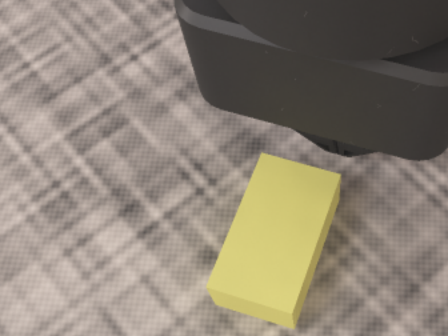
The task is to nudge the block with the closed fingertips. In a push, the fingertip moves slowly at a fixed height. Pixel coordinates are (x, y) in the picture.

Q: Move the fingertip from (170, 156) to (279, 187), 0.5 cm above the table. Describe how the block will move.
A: It slides, and turns clockwise by about 35° (seen from above).
